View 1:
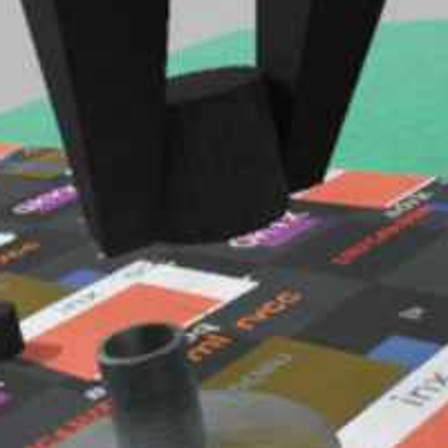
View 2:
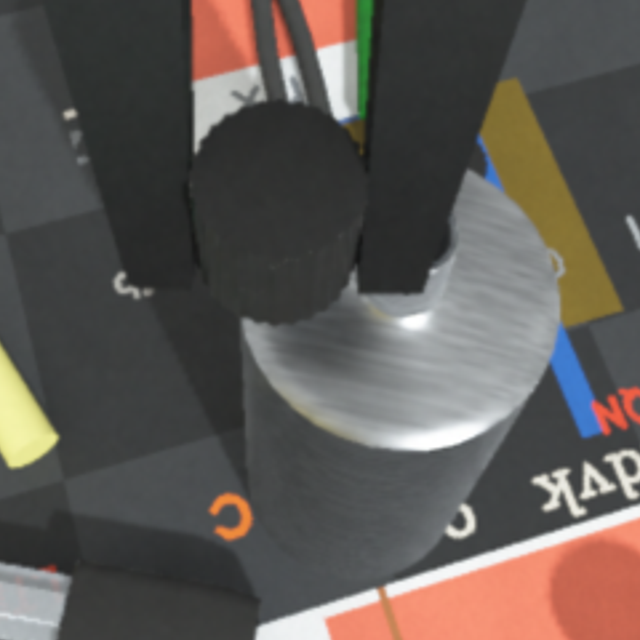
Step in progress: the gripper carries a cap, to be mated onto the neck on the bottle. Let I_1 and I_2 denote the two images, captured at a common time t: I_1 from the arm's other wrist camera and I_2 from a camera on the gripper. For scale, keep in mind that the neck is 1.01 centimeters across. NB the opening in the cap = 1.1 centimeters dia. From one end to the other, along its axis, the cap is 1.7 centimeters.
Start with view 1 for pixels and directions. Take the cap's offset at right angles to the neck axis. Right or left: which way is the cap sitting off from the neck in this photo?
right
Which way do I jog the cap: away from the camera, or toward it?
toward
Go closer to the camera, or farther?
Closer.
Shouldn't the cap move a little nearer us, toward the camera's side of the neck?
Yes
